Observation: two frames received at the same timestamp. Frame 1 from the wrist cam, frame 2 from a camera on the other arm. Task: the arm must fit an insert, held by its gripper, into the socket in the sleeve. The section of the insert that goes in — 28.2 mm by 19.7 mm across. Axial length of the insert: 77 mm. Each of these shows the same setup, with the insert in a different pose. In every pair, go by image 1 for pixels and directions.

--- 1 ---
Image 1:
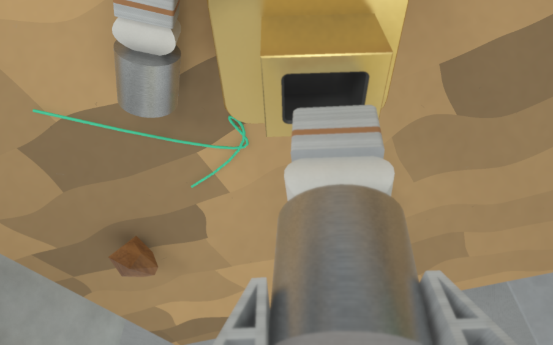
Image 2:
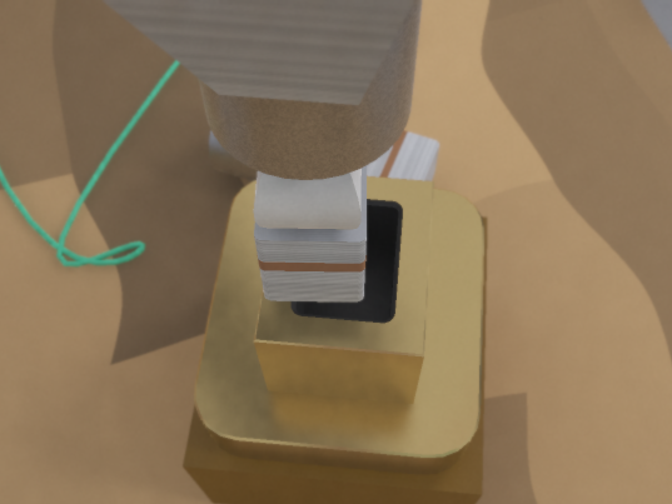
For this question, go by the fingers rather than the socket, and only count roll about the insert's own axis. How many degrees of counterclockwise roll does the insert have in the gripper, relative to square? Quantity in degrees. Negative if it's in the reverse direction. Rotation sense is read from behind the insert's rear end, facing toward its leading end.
5

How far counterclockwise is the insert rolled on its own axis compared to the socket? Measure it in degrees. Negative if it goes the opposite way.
5

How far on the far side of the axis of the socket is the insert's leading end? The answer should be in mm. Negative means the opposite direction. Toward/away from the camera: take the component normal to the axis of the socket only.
6.9

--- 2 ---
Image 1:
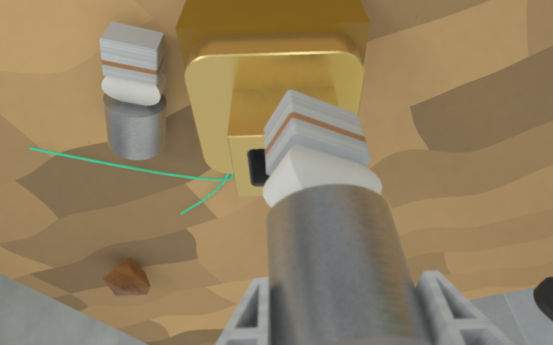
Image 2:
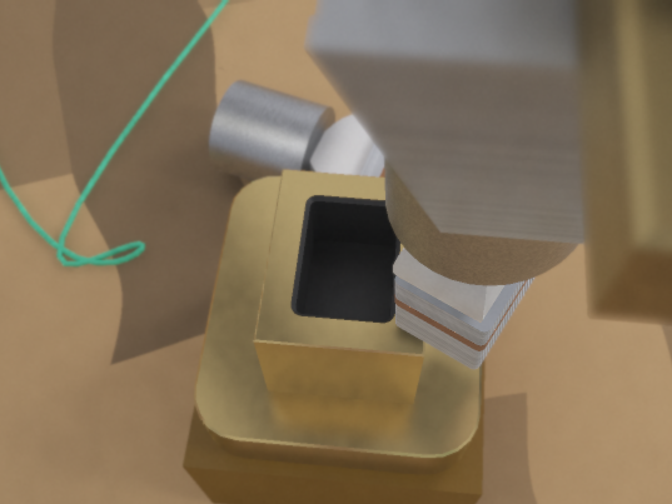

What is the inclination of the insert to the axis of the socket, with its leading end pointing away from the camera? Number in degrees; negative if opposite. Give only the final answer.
-3

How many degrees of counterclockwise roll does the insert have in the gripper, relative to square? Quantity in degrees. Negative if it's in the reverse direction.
-28

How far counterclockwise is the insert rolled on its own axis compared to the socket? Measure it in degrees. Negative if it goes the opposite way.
-28

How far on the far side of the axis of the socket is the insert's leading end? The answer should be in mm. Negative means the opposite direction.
-25.5
